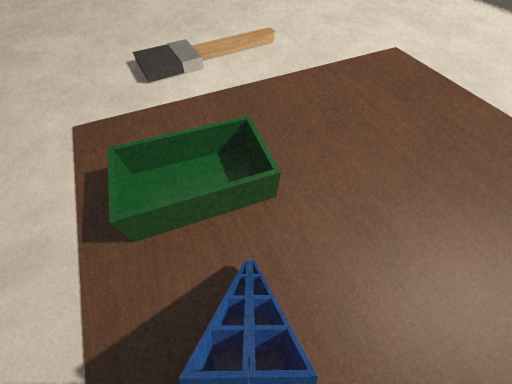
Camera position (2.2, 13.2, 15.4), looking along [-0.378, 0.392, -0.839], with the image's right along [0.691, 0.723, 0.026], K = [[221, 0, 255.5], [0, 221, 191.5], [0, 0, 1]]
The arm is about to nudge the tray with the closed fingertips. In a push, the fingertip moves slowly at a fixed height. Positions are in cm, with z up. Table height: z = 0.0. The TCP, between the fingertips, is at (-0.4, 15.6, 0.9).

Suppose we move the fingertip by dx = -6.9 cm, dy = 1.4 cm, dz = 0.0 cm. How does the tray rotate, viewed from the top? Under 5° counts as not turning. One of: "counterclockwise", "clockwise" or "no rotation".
no rotation

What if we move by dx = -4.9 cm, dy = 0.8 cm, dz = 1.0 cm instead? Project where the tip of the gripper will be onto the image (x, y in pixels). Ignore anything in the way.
(210, 204)

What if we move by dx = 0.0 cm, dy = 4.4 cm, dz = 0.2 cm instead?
(294, 223)

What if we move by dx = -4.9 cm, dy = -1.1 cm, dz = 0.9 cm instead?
(188, 221)
